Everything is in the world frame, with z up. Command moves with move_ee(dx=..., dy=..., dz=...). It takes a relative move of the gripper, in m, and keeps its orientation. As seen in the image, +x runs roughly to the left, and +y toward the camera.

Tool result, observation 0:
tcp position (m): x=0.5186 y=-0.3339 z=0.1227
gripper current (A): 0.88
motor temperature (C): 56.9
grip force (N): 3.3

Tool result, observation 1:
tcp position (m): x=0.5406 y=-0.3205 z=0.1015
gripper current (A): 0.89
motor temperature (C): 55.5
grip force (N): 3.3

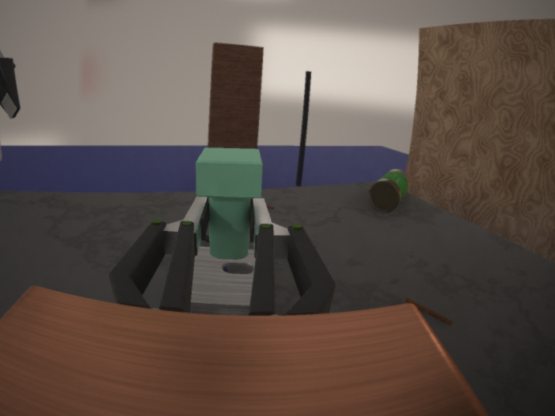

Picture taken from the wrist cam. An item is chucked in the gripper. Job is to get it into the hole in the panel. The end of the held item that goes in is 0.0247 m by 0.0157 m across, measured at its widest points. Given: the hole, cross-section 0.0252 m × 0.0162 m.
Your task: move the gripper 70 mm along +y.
move_ee(dx=0.0000, dy=0.0700, dz=0.0000)
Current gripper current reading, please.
0.89 A
